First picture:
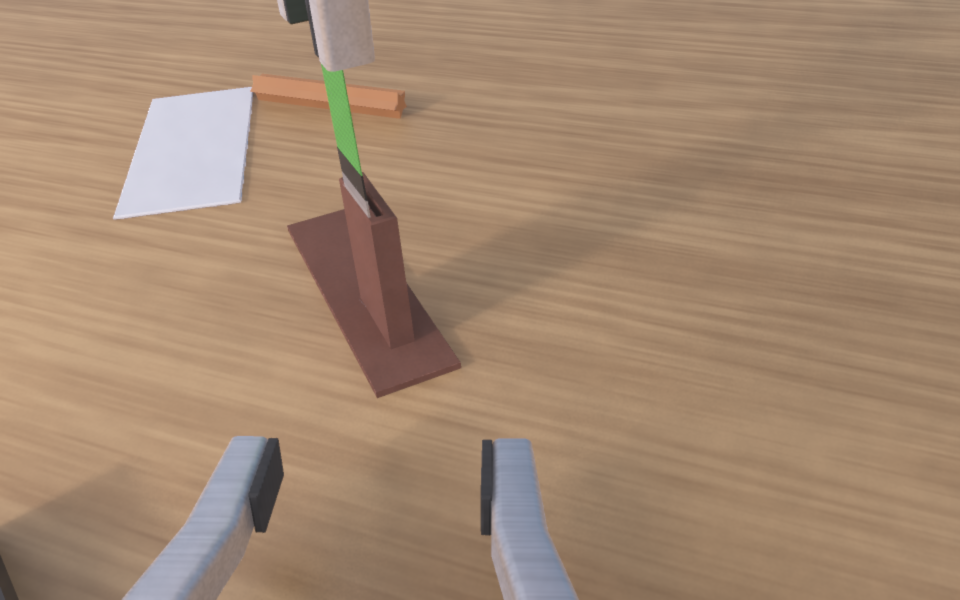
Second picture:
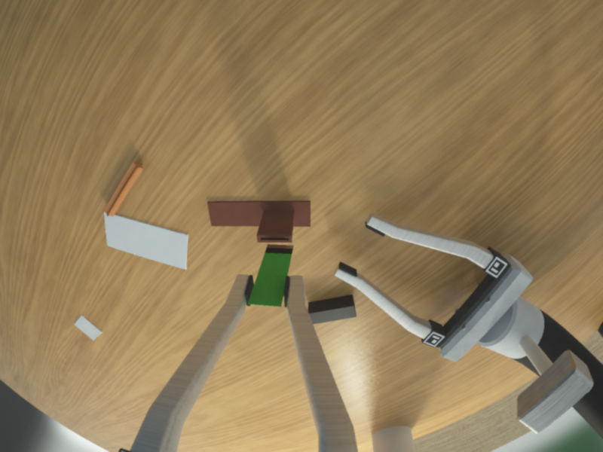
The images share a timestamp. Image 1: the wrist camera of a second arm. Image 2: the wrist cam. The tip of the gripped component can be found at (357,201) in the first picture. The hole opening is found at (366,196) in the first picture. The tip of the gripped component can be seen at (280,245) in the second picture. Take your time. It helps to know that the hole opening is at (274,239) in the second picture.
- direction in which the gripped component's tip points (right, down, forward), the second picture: [0.09, -0.49, 0.86]

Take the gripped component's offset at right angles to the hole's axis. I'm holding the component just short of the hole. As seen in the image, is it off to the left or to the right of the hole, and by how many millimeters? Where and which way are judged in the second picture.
To the right, 4.9 mm

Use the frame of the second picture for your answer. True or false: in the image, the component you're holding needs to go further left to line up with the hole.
True
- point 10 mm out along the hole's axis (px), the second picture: (272,247)
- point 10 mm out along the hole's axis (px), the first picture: (360,157)

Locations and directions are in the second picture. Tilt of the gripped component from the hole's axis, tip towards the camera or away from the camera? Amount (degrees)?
towards, 1°

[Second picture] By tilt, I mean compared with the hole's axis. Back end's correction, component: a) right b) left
a

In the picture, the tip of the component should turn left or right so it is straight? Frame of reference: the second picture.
left

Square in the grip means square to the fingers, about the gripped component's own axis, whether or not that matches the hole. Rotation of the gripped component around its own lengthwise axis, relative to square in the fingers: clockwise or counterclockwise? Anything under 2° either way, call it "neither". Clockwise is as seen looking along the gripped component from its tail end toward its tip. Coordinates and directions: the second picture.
neither
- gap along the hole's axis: 2.0 mm

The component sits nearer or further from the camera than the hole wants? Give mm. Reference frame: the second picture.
Further, 2.5 mm.
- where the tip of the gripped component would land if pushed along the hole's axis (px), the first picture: (358,208)
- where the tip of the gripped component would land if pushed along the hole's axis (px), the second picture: (280,243)
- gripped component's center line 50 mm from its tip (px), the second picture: (266,296)

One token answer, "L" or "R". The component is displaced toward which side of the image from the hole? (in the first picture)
L

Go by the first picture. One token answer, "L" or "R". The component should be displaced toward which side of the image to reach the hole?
R

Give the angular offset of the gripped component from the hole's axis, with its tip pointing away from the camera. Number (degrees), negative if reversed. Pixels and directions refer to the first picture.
-4

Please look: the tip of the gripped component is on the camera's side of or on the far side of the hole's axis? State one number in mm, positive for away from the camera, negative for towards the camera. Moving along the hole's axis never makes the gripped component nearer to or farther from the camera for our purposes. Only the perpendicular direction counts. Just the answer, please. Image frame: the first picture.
-5.0

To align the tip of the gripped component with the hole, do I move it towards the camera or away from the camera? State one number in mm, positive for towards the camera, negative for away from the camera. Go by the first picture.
-5.0
